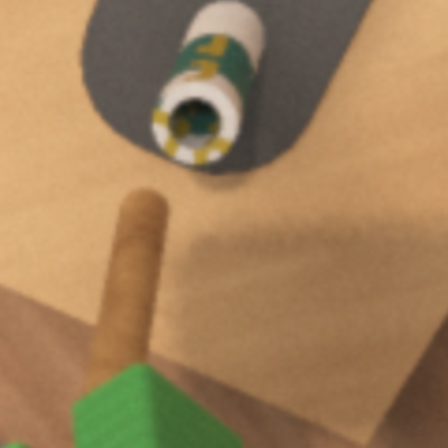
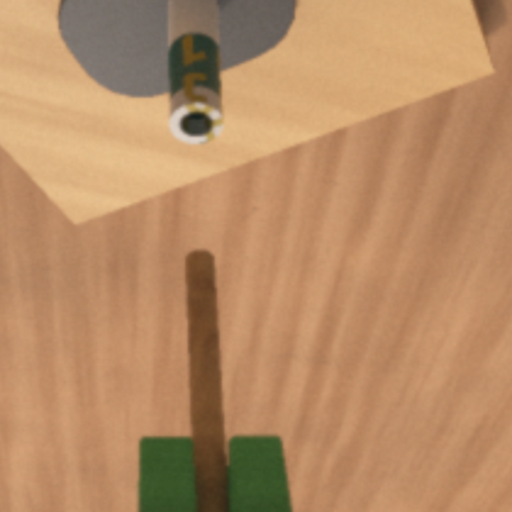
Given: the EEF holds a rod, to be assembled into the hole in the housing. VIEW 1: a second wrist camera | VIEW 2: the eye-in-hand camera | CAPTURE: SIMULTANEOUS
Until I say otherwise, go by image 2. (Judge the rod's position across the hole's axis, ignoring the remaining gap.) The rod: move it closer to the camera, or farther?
Closer
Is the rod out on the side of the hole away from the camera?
Yes
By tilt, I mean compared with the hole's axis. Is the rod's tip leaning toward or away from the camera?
It's leaning away from the camera.
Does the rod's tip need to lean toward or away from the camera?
It needs to lean toward the camera.
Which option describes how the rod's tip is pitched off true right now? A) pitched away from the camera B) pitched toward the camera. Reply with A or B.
A
